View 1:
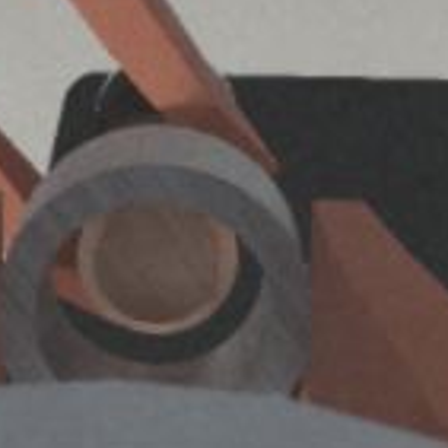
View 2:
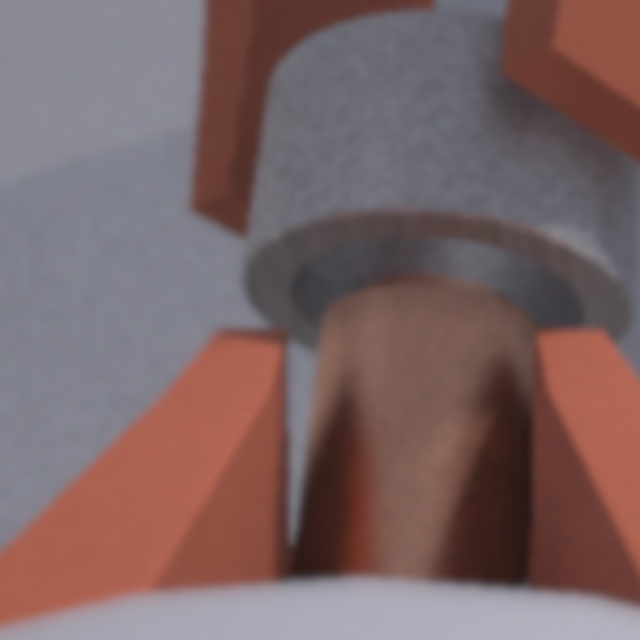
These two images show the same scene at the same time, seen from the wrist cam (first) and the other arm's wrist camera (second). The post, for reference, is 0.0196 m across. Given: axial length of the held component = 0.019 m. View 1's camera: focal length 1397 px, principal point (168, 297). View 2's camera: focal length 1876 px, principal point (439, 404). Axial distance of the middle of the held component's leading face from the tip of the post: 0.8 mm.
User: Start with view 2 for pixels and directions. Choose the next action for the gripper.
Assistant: It's lined up and straight, so guide it straight on.
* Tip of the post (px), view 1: (157, 263)
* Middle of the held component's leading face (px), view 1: (157, 265)
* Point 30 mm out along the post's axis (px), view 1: (151, 354)
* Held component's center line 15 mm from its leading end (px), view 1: (154, 307)
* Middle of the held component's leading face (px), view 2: (436, 306)
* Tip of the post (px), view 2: (435, 314)
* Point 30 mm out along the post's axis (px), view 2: (465, 24)
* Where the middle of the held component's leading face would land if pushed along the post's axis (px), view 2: (435, 314)
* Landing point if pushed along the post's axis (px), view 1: (157, 263)
